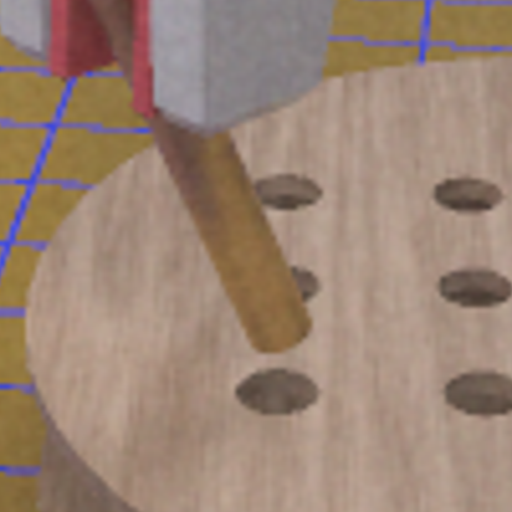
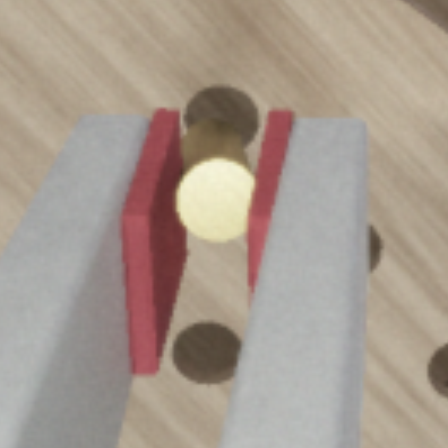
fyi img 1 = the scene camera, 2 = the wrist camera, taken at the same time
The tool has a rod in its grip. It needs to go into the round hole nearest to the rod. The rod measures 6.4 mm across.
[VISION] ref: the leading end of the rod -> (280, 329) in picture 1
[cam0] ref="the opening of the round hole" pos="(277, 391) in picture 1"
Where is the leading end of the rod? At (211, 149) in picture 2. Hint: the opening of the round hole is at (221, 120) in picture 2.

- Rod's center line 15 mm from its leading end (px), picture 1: (227, 214)
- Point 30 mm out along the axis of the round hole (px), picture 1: (273, 114)
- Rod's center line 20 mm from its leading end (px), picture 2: (214, 168)
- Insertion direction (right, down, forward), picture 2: [-0.03, -0.32, 0.95]
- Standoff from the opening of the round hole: 7.2 mm
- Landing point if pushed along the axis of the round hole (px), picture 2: (218, 121)
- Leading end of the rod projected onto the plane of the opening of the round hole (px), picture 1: (281, 392)

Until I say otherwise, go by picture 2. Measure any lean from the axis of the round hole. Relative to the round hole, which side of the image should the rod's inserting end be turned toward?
Right

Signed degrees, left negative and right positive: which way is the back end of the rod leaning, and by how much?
+2°

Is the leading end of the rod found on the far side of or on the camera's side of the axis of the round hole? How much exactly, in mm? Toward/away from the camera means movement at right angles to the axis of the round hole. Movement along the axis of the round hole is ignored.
0.2 mm to the far side

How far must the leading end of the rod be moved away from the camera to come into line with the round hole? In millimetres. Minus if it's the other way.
-0.2

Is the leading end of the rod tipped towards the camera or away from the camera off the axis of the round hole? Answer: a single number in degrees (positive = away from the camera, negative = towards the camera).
21
